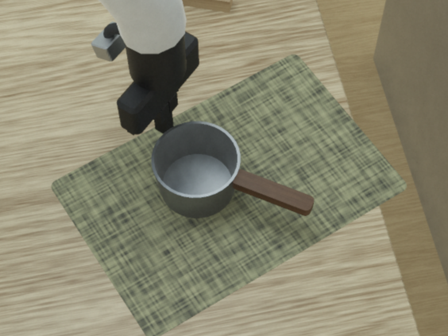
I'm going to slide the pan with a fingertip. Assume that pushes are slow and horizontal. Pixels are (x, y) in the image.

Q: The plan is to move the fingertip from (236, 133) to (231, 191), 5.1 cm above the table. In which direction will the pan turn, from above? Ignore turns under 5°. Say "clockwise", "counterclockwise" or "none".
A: clockwise
